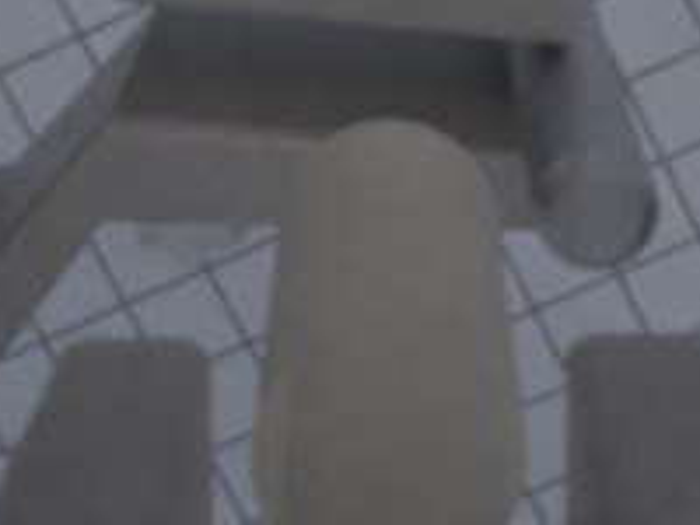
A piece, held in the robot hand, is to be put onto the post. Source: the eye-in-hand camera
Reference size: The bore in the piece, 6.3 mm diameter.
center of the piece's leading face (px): (388, 224)
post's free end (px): (598, 217)
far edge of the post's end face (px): (602, 259)
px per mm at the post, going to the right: 21.3
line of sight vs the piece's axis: 24°
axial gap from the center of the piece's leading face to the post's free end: 0 mm
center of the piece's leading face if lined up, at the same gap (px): (598, 218)
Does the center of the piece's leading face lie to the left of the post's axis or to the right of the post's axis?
left
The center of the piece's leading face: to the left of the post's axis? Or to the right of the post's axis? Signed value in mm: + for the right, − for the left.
-10
